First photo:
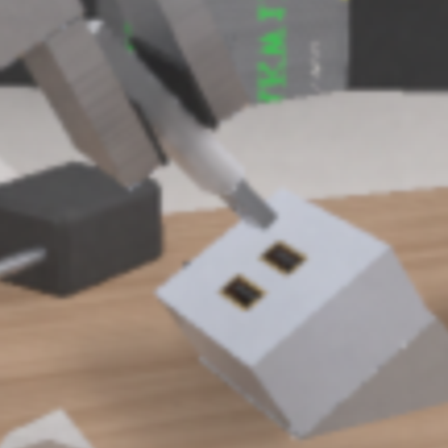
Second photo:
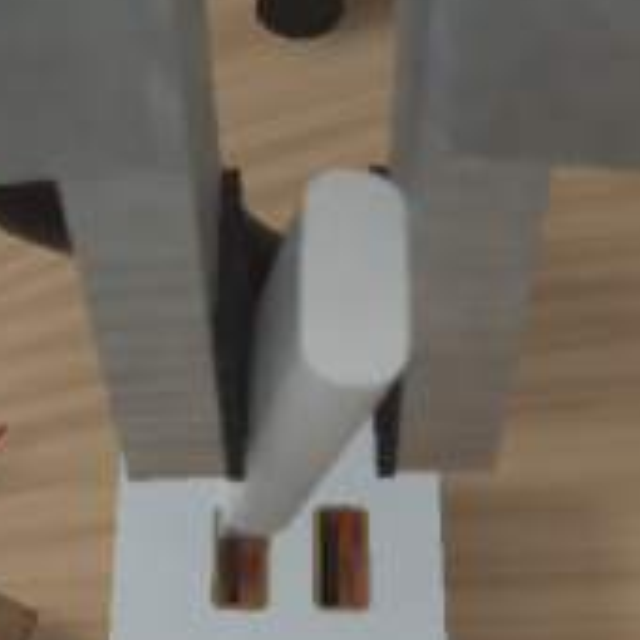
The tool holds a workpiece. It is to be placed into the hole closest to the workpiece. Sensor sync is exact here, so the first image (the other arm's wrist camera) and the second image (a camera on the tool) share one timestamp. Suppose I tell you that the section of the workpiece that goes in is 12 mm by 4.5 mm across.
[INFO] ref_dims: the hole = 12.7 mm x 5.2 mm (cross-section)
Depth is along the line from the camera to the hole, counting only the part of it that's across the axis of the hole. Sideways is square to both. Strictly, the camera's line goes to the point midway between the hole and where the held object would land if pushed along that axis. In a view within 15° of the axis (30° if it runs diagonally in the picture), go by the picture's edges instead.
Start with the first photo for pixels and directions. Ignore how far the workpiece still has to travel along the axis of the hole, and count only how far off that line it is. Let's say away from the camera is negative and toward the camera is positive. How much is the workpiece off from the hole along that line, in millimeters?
+3 mm
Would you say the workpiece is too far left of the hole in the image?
No
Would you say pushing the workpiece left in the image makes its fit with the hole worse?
No
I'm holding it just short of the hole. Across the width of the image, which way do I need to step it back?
To the left.
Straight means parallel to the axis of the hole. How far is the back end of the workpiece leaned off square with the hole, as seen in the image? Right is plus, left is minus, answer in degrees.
-11°
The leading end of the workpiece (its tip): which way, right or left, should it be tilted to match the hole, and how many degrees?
Left, 11°
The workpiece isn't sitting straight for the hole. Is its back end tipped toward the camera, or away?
Away
